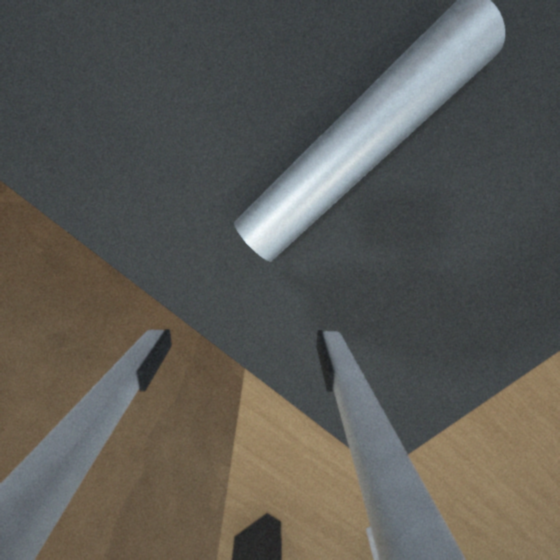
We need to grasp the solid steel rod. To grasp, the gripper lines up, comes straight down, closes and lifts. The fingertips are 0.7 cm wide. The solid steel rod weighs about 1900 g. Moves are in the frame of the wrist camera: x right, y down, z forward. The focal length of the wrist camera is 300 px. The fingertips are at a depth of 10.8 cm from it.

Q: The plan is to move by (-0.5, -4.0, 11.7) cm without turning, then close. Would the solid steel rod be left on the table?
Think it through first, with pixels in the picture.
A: Open fingertips: (221, 253) and (291, 254)
Their height above the table: 2.3 cm
Way in: clear.
The fingers overlap it by 1.5 cm from their tips.
They only catch its edge, so the first finger pushes it aside.
Answer: Yes.

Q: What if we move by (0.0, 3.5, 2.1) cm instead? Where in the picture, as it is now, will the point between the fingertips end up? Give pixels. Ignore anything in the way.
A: (250, 410)

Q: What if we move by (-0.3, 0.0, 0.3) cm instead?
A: (236, 336)

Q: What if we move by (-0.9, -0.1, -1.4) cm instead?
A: (210, 343)

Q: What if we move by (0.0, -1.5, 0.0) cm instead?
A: (244, 295)
